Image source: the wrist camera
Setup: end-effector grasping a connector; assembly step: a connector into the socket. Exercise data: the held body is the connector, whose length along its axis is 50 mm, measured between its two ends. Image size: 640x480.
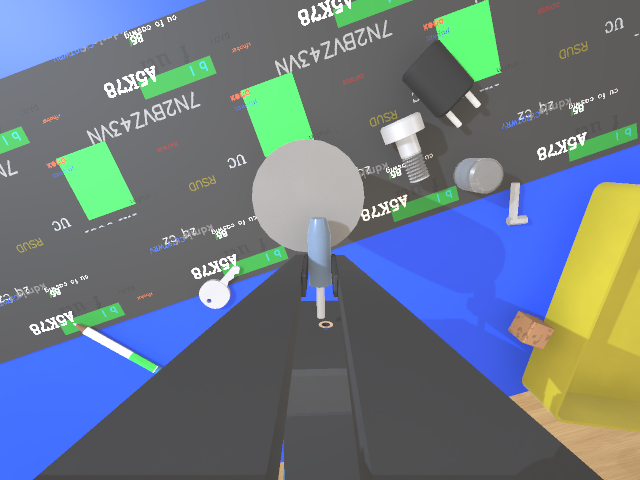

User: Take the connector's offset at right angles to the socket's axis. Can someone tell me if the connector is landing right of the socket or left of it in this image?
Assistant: It's landing left of it.

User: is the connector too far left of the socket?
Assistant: yes

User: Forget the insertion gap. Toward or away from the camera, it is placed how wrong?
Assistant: Too much toward the camera
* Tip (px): (321, 317)
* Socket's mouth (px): (325, 324)
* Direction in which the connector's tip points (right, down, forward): [0.02, 0.97, 0.26]
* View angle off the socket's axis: 62°
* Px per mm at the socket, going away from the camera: 0.9
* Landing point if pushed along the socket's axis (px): (321, 327)
